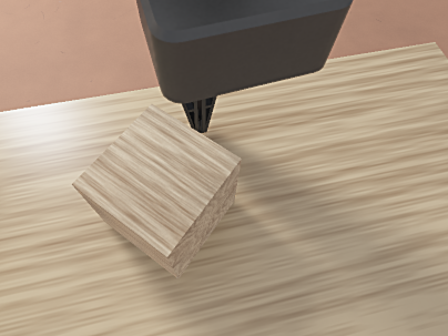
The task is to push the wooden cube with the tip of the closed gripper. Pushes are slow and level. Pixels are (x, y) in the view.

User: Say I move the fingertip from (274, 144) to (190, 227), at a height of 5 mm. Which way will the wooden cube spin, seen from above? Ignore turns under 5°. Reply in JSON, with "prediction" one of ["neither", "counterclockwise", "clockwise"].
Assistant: {"prediction": "clockwise"}
